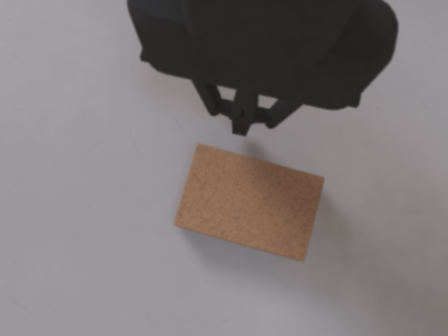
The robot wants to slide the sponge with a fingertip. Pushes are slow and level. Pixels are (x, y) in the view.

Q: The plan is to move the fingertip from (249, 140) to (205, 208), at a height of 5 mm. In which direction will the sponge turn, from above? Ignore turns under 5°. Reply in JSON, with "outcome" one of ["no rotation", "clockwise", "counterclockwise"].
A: {"outcome": "counterclockwise"}
